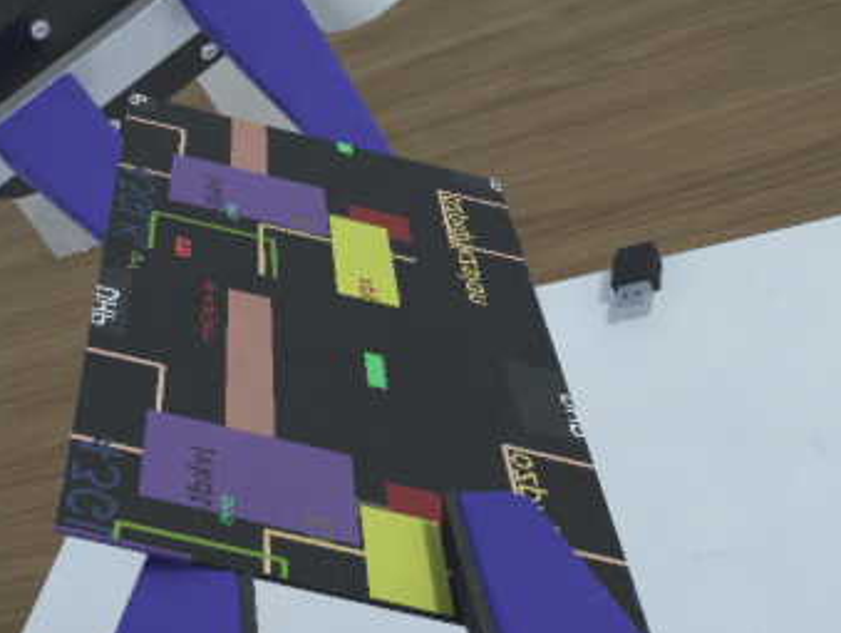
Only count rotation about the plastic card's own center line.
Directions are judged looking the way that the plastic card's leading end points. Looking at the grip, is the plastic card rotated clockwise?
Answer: yes
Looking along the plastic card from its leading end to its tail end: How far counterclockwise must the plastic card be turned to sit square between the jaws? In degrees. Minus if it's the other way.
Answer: -17
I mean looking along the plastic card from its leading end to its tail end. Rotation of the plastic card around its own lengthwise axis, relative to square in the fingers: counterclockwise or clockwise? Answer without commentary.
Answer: counterclockwise
